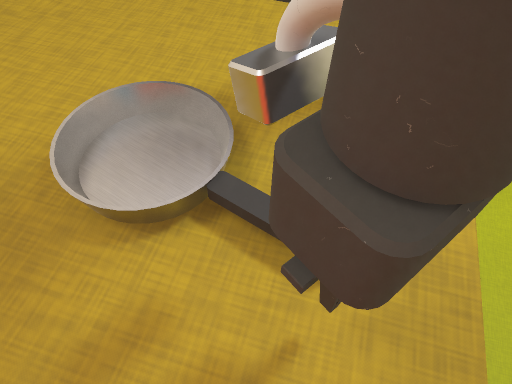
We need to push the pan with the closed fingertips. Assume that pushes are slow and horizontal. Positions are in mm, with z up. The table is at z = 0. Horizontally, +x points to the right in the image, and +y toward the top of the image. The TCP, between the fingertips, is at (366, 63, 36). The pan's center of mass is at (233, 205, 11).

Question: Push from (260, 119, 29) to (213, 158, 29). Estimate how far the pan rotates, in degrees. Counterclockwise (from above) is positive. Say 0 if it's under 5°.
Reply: -21
